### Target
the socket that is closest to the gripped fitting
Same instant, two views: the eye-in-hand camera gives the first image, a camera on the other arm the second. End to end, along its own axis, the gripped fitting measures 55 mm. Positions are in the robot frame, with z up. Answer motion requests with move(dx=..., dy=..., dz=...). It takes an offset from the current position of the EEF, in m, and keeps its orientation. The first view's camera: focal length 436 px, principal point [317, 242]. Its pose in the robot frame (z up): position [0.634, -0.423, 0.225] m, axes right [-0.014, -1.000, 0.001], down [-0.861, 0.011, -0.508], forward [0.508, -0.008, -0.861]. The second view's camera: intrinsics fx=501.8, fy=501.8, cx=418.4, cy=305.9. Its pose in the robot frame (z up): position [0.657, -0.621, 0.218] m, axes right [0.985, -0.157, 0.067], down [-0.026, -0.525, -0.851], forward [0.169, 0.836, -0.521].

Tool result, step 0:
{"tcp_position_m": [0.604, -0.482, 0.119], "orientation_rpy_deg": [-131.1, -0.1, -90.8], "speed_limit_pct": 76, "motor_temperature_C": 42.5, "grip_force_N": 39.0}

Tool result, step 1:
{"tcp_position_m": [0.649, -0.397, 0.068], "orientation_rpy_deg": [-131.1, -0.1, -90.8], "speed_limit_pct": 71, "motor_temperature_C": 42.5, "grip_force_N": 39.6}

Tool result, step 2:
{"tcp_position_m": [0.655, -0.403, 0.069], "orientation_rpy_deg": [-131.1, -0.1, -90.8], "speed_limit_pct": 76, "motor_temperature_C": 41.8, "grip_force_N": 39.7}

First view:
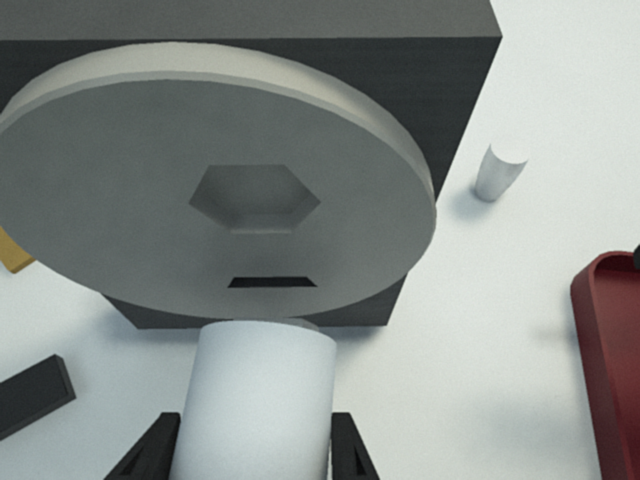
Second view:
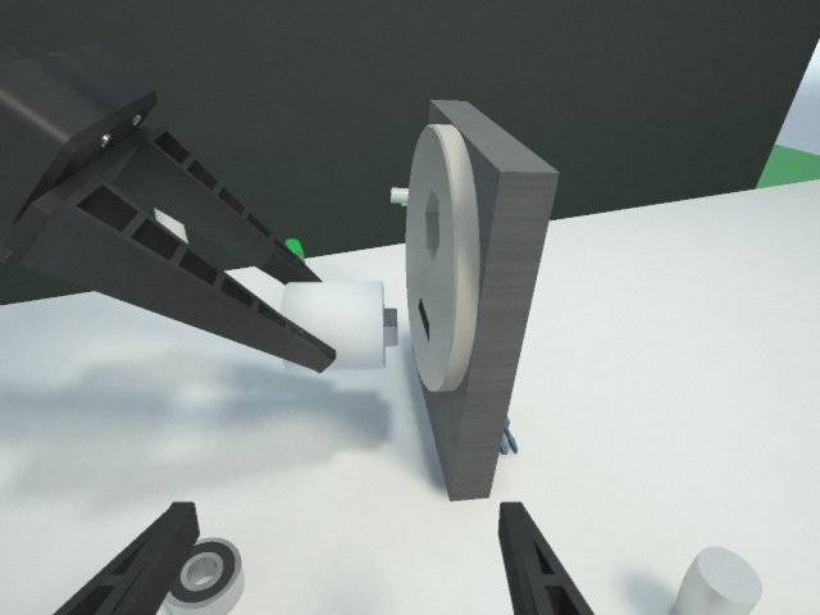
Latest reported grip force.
39.7 N
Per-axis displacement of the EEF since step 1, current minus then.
[0.006, -0.006, 0.001]
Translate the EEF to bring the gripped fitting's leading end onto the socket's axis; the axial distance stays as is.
move(dx=0.000, dy=0.000, dz=0.004)
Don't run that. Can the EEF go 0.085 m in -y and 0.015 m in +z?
move(dx=0.000, dy=-0.085, dz=0.015)
